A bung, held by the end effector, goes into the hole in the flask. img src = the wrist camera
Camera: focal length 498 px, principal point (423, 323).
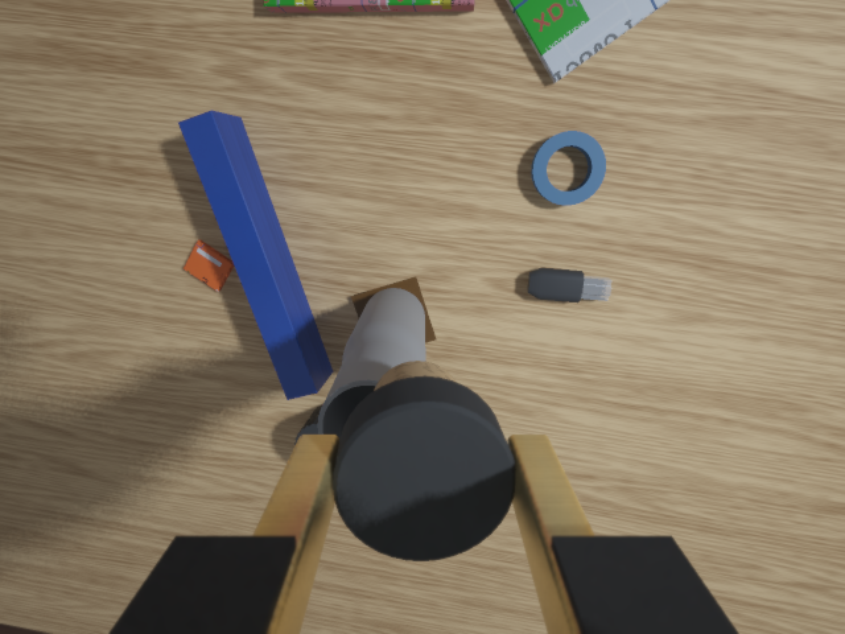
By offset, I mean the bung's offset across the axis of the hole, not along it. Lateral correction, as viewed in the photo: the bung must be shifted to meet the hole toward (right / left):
Left
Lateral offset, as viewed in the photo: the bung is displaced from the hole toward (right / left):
Right
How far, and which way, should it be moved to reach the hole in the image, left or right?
13.5 mm left
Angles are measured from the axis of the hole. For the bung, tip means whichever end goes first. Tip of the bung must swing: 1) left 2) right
2
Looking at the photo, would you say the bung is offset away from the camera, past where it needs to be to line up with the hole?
No
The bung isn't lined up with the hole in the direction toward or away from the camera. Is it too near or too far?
Too near
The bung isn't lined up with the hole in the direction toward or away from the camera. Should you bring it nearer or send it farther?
Farther
